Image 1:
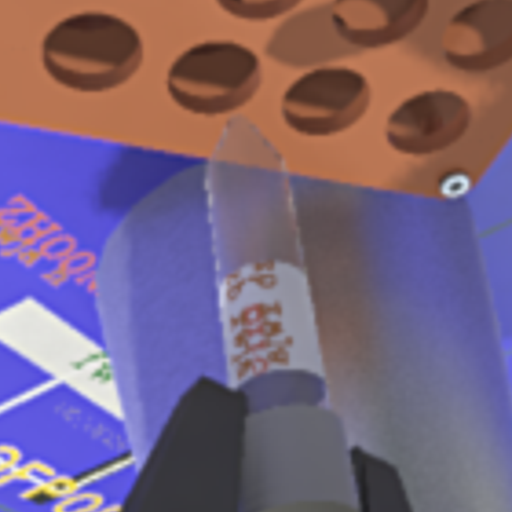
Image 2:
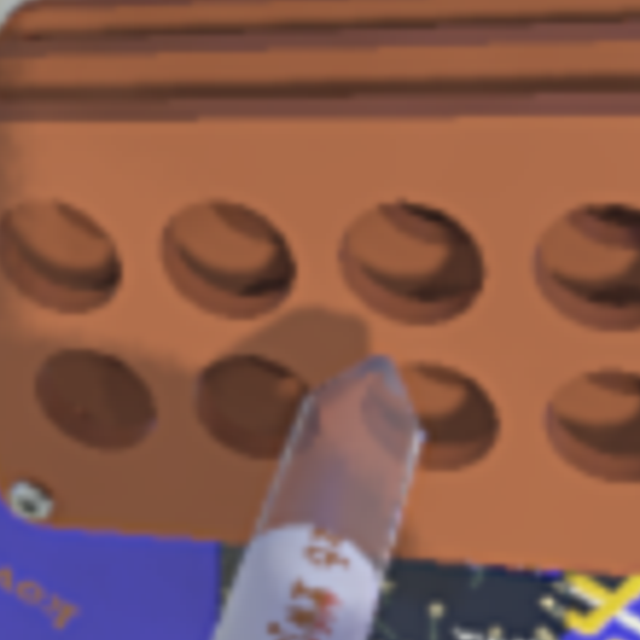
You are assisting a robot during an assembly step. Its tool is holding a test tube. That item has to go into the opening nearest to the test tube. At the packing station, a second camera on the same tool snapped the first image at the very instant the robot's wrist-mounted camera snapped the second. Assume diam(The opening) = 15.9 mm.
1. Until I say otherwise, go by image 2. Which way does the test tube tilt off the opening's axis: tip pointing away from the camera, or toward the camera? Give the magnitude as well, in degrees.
Away, 3°

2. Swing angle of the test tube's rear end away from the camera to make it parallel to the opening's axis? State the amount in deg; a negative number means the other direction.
+3

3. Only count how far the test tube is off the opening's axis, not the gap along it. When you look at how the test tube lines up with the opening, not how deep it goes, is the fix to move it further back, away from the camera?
No

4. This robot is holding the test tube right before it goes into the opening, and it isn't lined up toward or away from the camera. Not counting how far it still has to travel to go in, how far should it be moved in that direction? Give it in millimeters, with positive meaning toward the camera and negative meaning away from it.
+3.3 mm

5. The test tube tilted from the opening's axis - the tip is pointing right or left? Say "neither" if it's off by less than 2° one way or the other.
neither
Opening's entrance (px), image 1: (215, 78)
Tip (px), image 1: (238, 121)
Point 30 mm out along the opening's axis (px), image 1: (242, 212)
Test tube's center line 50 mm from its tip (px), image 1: (280, 405)
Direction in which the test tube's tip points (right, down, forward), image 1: [-0.12, -0.73, 0.68]
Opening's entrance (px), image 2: (410, 265)
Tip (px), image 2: (380, 365)
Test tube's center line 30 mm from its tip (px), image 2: (316, 561)
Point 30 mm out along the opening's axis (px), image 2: (345, 442)
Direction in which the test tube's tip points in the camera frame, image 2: [0.28, -0.55, 0.79]
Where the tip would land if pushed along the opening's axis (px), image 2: (407, 290)
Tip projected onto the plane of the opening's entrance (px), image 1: (226, 64)

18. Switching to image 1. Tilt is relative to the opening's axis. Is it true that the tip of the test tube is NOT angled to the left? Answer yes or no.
yes

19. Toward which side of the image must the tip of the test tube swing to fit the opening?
Left
